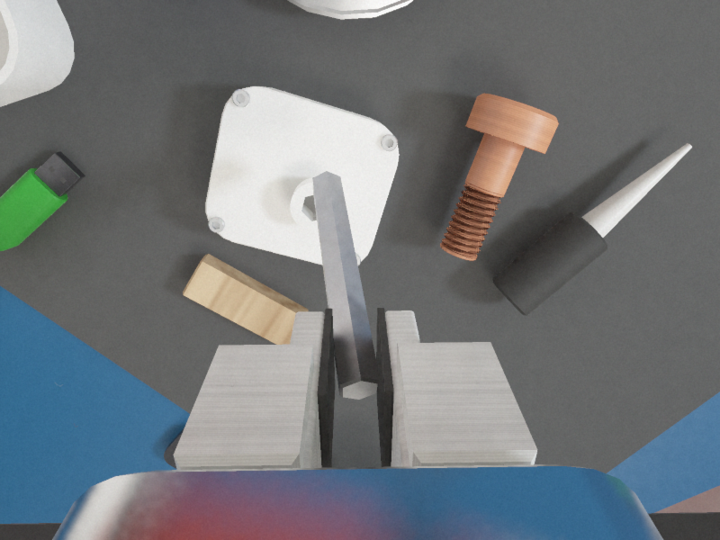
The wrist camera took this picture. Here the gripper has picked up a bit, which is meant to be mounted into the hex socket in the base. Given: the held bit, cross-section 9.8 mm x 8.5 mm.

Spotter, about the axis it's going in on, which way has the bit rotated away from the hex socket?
Counterclockwise
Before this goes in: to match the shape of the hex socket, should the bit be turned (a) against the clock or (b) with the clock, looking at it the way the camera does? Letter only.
b
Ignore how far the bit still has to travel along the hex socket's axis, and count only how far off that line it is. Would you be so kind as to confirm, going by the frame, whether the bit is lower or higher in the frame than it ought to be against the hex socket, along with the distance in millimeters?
Higher, 11.9 mm
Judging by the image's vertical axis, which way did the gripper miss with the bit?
Up
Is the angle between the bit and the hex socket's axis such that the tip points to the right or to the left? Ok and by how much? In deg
6° left
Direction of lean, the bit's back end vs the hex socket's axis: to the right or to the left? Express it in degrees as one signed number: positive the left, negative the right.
-6
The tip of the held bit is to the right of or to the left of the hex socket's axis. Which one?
right
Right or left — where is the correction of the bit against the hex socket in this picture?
Left
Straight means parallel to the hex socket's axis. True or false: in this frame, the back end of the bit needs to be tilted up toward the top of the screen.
True
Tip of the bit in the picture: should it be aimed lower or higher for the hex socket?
lower
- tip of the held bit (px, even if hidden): [326, 182]
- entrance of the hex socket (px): [315, 207]
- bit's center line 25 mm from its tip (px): [335, 240]
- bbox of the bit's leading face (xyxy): [314, 172, 338, 192]
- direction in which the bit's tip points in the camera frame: [-0.15, -0.75, 0.65]
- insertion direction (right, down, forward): [-0.05, -0.36, 0.93]
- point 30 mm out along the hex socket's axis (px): [311, 231]
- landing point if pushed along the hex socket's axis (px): [327, 173]
